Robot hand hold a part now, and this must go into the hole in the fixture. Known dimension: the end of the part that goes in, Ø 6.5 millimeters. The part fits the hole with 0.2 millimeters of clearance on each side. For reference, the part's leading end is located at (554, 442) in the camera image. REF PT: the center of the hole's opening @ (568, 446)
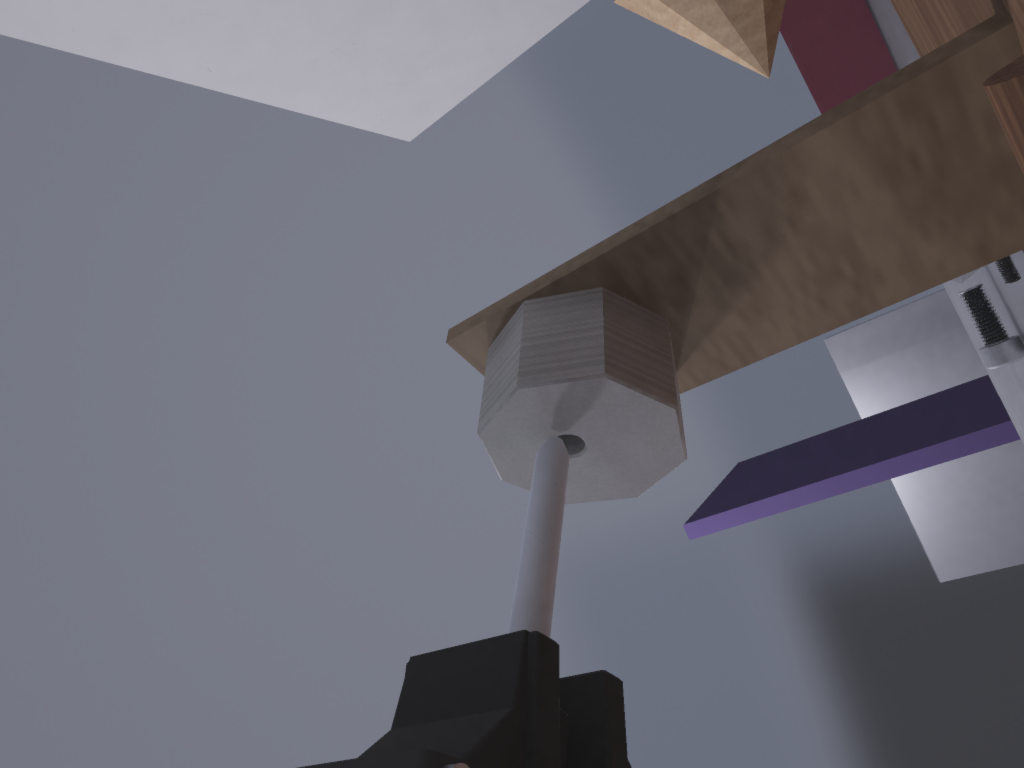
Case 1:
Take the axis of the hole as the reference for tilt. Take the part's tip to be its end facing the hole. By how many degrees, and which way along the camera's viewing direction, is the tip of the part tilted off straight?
6° away from the camera
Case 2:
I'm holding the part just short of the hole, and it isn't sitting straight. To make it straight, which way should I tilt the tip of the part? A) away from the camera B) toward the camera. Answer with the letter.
B
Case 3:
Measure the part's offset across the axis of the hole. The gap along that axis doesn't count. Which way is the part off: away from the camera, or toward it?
toward
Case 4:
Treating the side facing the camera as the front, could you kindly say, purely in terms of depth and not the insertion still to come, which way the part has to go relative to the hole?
Toward the back
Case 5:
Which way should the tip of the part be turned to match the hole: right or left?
Left
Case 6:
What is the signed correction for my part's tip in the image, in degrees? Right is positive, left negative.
-4°
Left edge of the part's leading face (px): (545, 442)
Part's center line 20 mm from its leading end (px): (543, 524)
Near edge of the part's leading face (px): (554, 436)
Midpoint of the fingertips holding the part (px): (516, 670)
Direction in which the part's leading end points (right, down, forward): [0.14, -0.65, 0.74]
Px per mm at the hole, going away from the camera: 3.1
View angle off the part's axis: 46 degrees
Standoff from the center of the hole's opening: 1.8 mm
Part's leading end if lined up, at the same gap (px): (568, 453)
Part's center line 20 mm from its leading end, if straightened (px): (551, 531)
